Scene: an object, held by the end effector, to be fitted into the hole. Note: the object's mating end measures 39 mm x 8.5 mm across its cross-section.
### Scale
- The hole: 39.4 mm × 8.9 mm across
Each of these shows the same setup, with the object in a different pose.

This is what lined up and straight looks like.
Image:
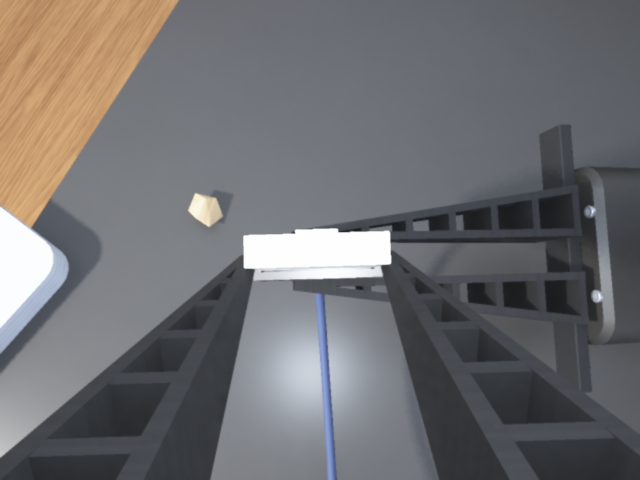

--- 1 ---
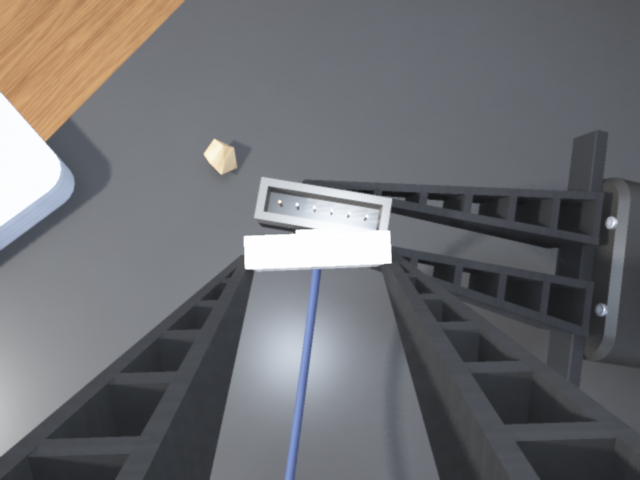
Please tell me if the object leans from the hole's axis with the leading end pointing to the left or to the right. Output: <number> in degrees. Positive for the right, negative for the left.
-1.1
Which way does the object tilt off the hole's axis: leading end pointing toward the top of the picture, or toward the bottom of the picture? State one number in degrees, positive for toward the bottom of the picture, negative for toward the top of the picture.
0.1
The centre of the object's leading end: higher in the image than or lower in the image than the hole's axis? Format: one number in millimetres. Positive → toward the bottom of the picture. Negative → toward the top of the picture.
16.3
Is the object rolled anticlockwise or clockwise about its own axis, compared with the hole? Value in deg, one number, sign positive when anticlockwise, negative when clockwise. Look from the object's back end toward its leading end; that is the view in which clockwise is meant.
11.9
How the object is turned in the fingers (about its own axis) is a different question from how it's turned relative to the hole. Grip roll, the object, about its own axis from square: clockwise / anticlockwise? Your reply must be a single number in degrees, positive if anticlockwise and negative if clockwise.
0.7

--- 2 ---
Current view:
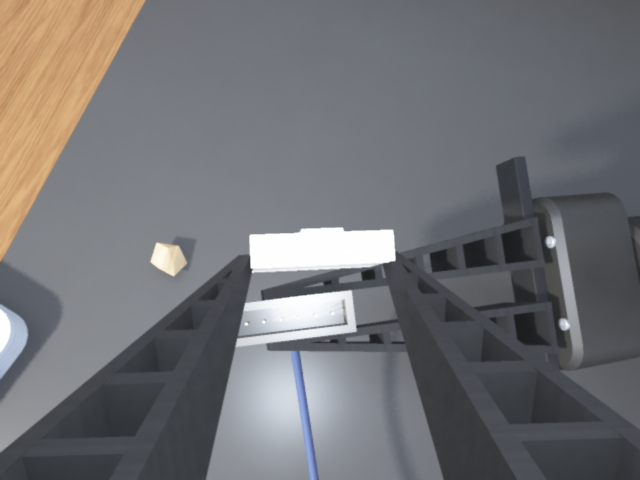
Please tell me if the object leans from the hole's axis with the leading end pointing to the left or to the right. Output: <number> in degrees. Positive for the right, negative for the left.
-5.2
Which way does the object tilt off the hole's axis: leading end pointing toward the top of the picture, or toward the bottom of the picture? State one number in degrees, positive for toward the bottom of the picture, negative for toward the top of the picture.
0.7
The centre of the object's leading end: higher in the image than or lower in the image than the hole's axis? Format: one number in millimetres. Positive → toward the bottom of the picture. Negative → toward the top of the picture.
-20.7
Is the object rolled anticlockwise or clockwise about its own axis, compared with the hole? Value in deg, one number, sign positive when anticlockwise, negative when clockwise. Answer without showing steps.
-3.7
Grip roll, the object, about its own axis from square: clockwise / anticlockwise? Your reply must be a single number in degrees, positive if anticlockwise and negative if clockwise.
1.4
